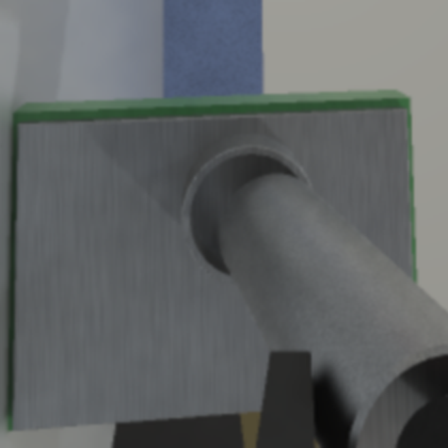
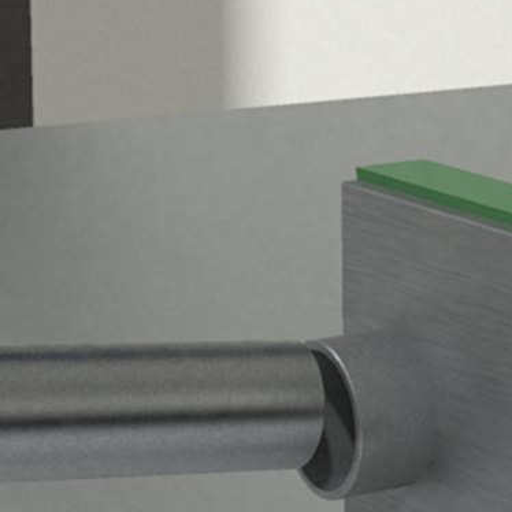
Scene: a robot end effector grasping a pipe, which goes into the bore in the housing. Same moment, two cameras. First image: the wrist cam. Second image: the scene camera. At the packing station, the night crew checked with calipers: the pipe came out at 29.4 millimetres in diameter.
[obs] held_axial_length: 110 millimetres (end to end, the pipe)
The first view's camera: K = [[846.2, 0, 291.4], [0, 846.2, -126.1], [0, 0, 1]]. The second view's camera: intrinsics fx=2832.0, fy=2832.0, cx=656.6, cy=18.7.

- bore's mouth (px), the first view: (250, 215)
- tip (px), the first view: (273, 231)
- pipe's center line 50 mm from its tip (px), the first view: (327, 301)
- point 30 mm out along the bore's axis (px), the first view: (259, 251)
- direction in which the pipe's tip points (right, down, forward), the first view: [-0.24, 0.12, 0.96]
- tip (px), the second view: (291, 404)
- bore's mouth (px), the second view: (319, 420)
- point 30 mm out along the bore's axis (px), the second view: (202, 441)
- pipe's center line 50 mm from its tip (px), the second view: (89, 410)
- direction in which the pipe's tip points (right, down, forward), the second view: [0.80, 0.05, 0.60]
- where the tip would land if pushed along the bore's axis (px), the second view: (323, 398)
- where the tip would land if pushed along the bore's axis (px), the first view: (270, 222)
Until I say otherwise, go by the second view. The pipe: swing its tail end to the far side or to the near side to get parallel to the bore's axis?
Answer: far side
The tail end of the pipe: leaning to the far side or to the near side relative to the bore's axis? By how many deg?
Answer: near side, 2 degrees
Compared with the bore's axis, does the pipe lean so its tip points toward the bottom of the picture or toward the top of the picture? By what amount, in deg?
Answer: down, 7 degrees
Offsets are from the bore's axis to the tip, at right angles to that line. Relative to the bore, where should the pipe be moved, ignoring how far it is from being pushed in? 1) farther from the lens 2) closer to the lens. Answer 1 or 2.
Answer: 1
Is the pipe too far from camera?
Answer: No
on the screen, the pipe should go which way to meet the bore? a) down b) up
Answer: a
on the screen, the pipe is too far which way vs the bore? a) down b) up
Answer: b
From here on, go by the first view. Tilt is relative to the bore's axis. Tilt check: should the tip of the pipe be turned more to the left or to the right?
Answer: right
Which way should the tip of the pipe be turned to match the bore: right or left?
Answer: Right
